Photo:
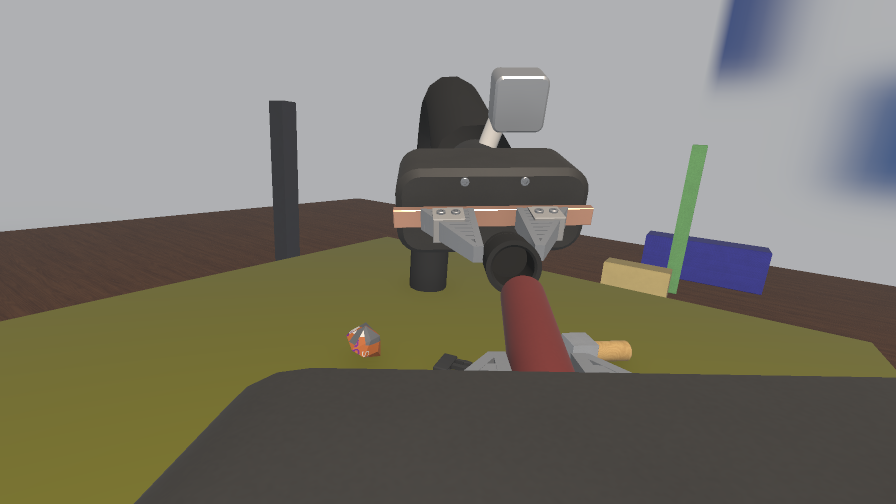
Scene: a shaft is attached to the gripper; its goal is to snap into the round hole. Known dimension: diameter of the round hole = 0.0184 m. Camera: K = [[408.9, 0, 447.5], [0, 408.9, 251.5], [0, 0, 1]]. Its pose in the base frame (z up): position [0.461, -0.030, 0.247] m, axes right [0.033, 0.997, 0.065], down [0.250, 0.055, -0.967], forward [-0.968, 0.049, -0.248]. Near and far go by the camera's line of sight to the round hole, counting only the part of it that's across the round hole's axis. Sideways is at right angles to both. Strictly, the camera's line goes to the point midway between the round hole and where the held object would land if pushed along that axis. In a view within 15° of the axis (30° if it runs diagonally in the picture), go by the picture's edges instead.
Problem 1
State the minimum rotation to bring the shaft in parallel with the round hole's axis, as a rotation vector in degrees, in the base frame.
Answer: [0, -6, 4]
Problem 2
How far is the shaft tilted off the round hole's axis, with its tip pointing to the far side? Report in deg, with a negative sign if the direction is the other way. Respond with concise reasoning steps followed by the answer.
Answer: Tip at (522, 296)
30 mm back along its center line: (531, 334)
If it were straight, that would be at (538, 325)
The difference has a component of 4.3 px to the far side
At about 3.02 px/mm, that's 4.3 / 3.02 = 1.4 mm
Its rear end leans asin(1.4 / 30) = 3° that way, so its tip points to the near side
So: -3
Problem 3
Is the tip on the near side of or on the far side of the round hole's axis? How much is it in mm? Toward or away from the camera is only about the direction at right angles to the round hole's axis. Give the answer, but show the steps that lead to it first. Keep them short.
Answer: Tip at (522, 296), round hole at (513, 268)
Gap along the axis ≈ 22.2 mm
Pushed straight in, it lands at (514, 281)
Its miss has a component of 11.3 px to the far side
Scale that way ≈ 2.22 px/mm
Offset = 11.3 / 2.22 = 5.1 mm
So: 5.1 mm to the far side
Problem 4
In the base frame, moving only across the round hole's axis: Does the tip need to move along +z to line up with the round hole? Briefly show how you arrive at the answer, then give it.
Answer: Move right ≈ 2.9 mm, along [0.01, 0.82, 0.58]
Move to the far side ≈ -5.1 mm, along [0.07, 0.57, -0.82]
z: 2.9 × 0.58 + -5.1 × -0.82 = 5.9 mm
So: Yes
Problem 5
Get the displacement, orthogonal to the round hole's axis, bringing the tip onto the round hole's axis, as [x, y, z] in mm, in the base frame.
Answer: [-0.3, -0.6, 5.8]
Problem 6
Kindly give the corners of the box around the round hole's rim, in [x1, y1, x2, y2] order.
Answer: [492, 247, 535, 288]
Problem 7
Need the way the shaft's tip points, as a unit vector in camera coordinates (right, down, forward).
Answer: [0.08, -0.29, 0.95]
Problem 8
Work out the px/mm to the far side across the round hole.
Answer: 2.2
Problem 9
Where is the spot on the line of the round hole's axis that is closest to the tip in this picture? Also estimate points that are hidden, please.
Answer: (522, 281)
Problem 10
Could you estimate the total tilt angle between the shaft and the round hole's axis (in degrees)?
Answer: 7
